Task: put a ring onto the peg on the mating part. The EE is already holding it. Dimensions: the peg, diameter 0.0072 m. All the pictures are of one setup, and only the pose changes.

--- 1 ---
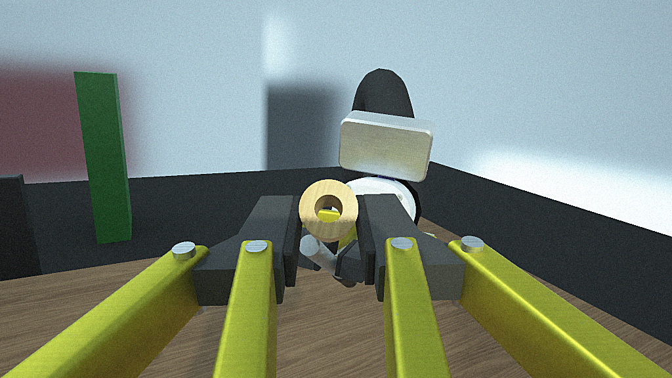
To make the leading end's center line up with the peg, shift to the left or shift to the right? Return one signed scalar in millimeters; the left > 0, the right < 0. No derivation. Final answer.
7.1
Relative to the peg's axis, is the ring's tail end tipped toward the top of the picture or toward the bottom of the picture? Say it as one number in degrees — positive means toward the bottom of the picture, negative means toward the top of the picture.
10
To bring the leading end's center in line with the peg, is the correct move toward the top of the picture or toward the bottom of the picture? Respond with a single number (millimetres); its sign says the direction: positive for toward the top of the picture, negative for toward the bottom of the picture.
-8.3
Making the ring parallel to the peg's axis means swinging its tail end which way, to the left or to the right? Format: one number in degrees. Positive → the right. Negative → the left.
-11
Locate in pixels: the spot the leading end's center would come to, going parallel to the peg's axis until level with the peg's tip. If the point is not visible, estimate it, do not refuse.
[330, 220]

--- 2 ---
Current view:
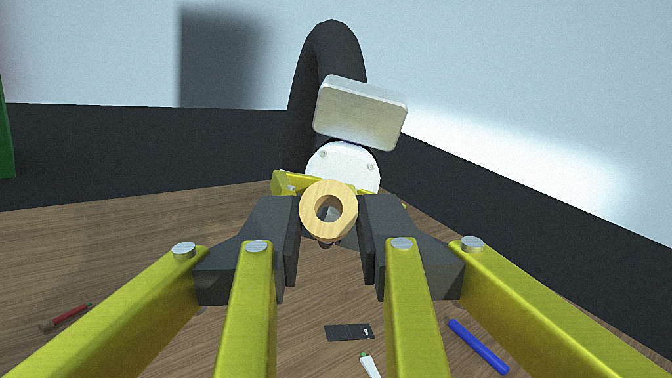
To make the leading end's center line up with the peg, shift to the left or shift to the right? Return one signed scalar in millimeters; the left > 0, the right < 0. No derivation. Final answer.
-2.0
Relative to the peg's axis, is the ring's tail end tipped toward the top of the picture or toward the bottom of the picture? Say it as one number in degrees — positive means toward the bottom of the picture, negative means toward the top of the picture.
1
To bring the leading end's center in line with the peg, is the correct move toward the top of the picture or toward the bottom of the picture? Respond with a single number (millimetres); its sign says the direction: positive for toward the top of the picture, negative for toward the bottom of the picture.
-0.7
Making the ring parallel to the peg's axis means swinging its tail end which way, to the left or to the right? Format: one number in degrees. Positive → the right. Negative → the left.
2
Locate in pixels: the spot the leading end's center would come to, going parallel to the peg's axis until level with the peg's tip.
[327, 221]

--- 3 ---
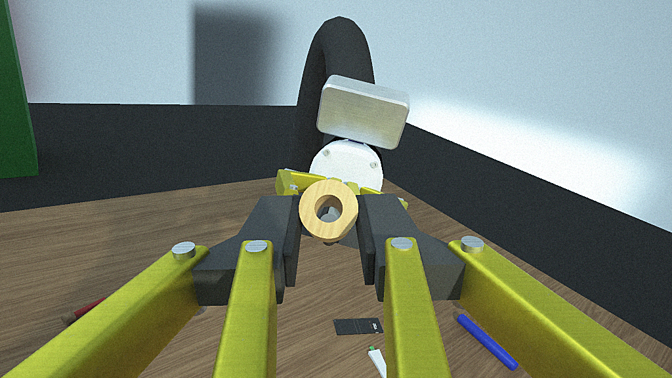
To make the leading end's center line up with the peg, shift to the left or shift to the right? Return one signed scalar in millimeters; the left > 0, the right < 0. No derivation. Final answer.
0.0
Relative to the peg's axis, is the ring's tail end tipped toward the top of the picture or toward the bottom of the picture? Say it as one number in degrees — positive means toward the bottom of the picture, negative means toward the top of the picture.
0
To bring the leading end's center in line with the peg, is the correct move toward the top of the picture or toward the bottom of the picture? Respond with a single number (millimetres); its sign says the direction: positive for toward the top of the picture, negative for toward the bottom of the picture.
0.0
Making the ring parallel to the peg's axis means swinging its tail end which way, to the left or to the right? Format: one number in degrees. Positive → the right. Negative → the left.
0
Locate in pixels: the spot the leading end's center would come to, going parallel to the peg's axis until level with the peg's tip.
[328, 223]

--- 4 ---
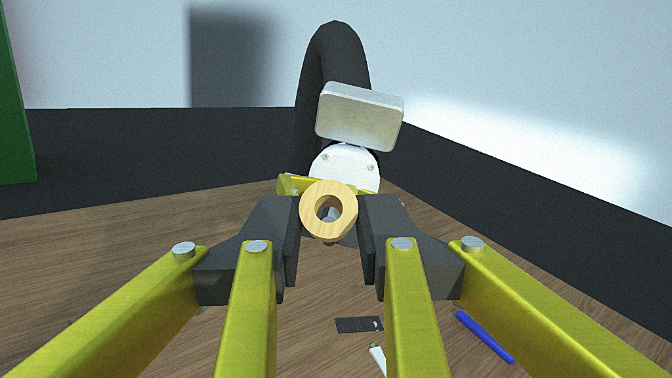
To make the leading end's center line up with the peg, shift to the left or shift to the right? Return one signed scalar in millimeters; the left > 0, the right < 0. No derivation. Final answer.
0.0
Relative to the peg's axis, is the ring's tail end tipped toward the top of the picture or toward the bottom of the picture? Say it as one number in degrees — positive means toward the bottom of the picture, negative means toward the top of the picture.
0
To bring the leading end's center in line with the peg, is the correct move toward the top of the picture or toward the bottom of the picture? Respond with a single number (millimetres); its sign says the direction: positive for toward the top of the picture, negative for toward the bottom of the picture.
0.0
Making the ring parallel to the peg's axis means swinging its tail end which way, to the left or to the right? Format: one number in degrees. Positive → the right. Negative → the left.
0
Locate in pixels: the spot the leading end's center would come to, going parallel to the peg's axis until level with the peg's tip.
[328, 225]

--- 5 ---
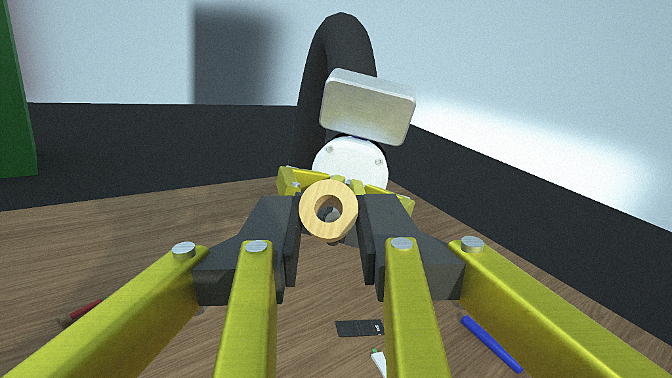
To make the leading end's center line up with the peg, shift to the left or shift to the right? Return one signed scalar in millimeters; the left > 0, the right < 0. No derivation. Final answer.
-2.2
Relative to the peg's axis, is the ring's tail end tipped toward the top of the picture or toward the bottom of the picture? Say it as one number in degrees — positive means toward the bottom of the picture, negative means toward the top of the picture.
0
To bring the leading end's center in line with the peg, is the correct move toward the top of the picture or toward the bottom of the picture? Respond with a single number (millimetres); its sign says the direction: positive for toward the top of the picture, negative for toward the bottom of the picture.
-0.5
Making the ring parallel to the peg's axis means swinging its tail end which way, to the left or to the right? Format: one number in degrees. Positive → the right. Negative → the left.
0
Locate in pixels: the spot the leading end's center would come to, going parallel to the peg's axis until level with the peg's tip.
[328, 220]

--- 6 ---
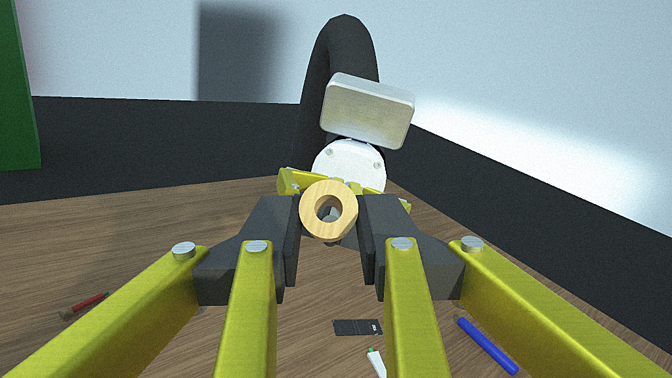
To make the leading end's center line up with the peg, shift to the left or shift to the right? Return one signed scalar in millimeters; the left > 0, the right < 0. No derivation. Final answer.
-0.7
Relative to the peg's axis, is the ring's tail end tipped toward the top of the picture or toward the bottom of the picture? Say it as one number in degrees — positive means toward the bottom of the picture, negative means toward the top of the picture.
0
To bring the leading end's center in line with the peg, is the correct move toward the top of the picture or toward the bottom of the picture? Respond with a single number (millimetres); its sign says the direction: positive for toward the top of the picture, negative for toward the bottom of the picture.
-1.2
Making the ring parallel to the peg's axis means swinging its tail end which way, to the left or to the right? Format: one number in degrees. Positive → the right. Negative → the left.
0
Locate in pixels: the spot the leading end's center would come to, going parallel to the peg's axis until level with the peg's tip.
[328, 221]

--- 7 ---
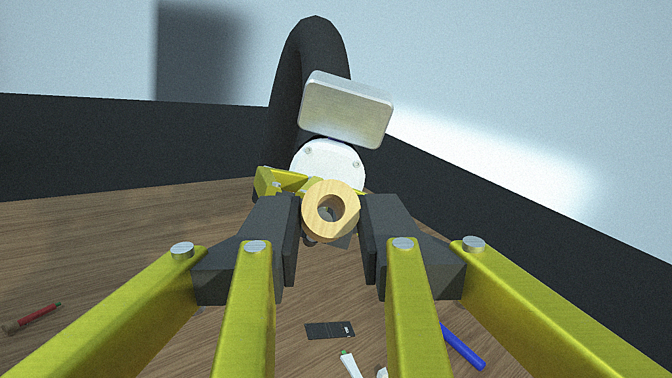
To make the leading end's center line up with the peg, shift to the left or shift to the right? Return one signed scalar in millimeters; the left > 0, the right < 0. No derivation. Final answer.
0.1
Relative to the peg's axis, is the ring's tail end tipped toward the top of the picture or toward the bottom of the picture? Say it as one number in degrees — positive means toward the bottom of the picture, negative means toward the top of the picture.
0
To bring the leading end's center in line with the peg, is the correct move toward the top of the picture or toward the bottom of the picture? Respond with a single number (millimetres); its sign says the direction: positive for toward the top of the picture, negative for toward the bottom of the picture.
0.0
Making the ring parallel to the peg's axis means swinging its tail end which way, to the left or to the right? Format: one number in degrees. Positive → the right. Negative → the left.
0
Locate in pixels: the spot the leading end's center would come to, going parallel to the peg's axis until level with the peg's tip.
[322, 221]
